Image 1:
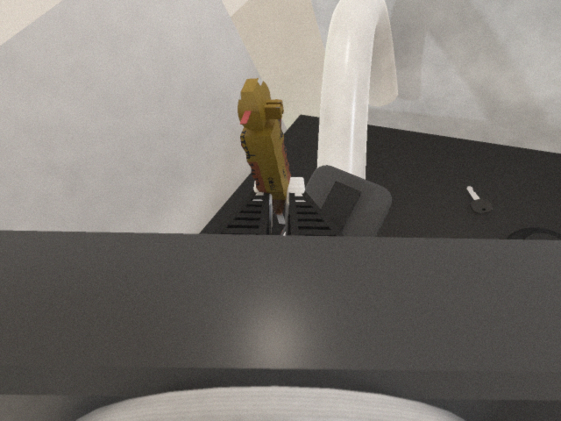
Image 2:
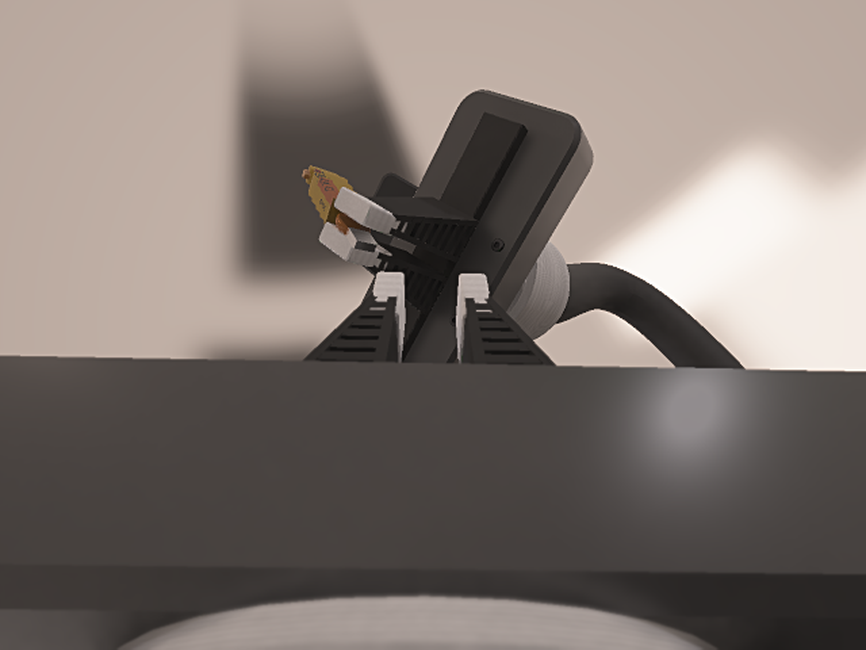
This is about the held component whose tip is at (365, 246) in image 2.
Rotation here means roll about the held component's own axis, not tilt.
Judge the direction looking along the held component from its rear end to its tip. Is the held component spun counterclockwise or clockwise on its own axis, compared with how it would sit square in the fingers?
clockwise

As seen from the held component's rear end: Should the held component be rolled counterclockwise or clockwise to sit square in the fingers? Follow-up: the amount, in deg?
counterclockwise, 10°

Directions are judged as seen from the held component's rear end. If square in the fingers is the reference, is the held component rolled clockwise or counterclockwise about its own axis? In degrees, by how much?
clockwise, 10°
